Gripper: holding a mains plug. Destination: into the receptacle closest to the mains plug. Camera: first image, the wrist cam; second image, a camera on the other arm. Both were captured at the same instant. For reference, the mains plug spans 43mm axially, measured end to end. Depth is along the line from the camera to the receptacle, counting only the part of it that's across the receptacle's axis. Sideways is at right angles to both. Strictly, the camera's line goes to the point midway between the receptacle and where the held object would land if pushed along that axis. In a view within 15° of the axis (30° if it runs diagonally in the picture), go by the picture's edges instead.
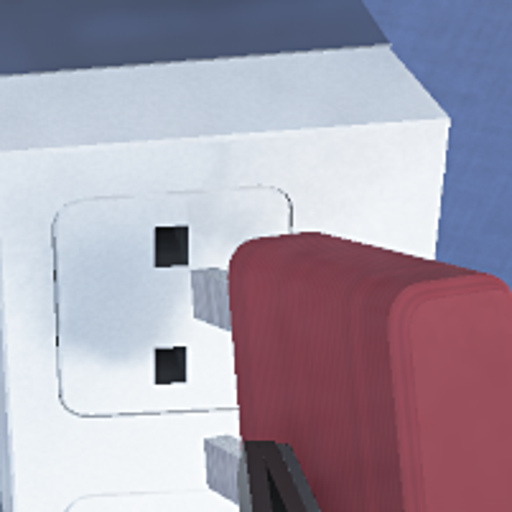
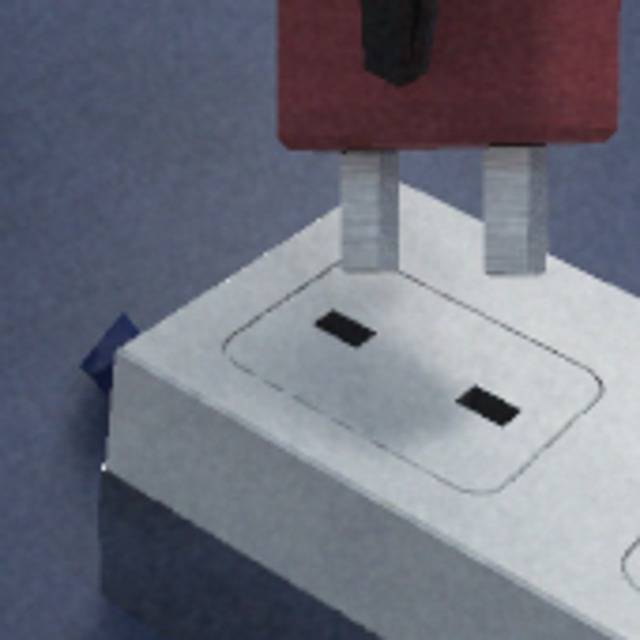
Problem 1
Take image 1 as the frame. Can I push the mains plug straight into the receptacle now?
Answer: No. Tilt the mains plug's rear end 28° to the left and 19° away from the viewer, pivoting on its tip. Twist it 7° anticlockwise, as seen from its rear end. Move the mains plug 1.6 mm to the left. Then guide it straight in.
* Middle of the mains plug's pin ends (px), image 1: (209, 375)
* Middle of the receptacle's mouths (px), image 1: (170, 307)
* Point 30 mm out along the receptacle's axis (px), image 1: (236, 480)
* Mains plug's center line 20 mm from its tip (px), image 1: (316, 424)
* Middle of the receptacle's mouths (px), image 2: (415, 366)
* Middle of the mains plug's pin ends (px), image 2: (439, 274)
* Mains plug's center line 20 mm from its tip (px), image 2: (440, 107)
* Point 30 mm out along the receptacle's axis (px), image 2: (460, 161)
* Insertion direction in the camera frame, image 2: [-0.14, 0.76, 0.64]
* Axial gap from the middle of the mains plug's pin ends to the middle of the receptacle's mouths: 13.3 mm
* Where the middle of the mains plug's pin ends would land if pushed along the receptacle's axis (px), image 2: (420, 360)
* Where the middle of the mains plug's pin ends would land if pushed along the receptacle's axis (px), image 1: (181, 305)

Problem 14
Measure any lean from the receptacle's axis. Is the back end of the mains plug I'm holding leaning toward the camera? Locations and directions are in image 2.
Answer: No.

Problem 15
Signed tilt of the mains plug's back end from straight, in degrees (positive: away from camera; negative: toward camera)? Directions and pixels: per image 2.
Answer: +32°

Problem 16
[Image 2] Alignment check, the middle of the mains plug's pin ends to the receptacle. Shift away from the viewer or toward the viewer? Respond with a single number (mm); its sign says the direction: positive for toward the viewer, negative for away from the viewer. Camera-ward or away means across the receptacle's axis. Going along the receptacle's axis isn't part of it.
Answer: 1.5

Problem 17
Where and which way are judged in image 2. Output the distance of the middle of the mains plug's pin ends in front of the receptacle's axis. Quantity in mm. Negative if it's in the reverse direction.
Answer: -1.5
